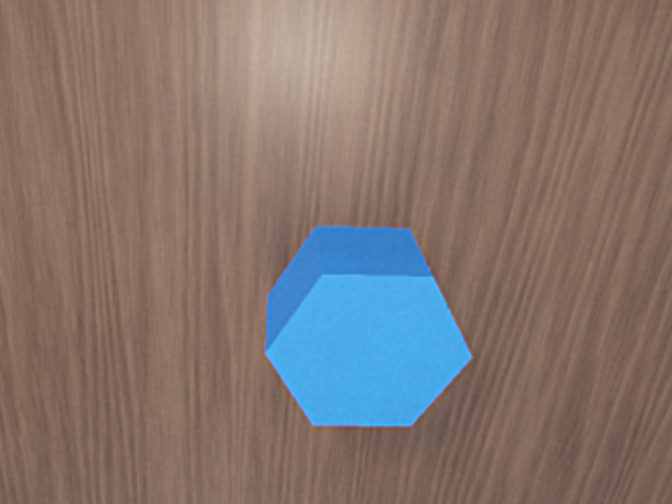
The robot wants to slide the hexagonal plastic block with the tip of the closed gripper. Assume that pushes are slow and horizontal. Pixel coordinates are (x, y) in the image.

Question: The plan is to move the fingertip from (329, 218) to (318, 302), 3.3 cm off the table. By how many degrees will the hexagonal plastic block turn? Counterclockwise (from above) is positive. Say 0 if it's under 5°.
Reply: 15
